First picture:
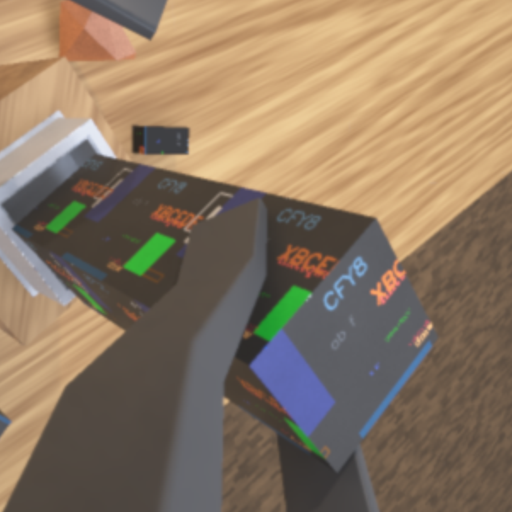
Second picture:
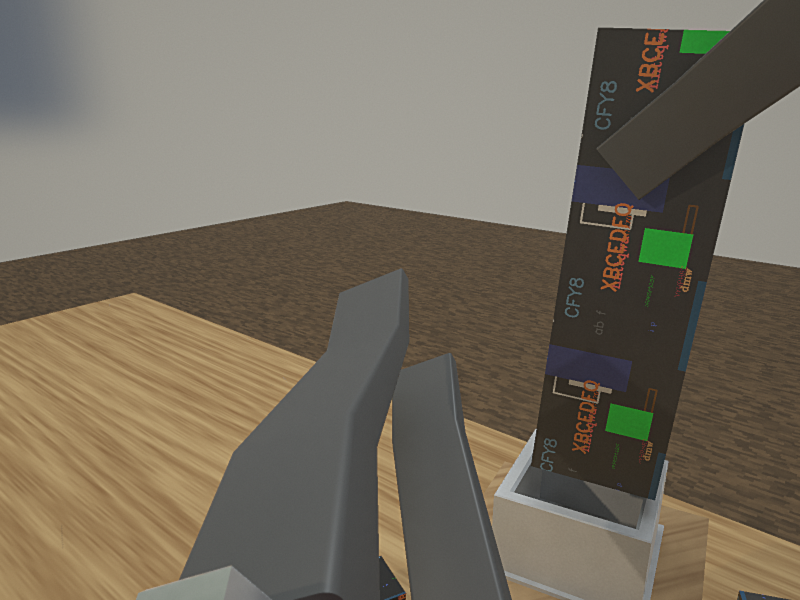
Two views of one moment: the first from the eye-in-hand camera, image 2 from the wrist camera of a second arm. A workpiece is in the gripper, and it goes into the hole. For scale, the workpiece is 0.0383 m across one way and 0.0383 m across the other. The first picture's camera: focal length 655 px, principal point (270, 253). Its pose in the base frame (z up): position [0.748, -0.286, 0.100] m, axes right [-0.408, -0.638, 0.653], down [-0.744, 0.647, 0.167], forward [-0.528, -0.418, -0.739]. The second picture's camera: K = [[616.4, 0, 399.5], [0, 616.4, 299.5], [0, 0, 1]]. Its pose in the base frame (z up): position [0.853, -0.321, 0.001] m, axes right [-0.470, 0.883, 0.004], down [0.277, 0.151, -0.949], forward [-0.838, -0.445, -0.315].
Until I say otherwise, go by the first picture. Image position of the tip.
(89, 229)
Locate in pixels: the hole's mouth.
(78, 213)
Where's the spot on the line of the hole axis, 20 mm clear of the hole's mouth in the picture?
(103, 220)
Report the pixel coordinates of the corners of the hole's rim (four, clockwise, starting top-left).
(1, 204), (88, 138), (143, 221), (67, 287)
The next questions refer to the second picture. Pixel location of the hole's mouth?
(585, 476)
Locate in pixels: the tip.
(597, 452)
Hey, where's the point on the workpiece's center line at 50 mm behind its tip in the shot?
(623, 316)
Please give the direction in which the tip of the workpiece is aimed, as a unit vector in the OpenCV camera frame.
[-0.06, 0.94, 0.33]
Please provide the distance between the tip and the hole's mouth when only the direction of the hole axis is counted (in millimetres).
7.9 mm
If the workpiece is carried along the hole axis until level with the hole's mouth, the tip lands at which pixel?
(595, 472)
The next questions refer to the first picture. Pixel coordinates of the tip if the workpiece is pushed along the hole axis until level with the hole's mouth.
(79, 226)
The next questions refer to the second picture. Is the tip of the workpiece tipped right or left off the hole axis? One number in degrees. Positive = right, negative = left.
-3
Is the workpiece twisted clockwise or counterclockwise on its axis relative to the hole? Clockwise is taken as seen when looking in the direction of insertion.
counterclockwise
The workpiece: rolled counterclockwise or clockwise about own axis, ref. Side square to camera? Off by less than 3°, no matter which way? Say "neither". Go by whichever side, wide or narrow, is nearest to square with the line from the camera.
neither
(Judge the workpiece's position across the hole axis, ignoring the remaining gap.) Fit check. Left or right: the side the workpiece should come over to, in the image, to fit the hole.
Left
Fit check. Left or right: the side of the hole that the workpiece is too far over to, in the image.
Right
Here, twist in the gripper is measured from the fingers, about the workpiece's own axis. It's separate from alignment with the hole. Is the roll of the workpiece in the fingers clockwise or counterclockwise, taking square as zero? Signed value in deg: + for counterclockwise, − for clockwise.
3
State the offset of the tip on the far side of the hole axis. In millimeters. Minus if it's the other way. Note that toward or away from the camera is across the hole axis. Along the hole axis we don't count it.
3.9
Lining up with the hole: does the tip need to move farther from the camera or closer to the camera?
closer
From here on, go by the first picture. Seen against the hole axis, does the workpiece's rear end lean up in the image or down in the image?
down
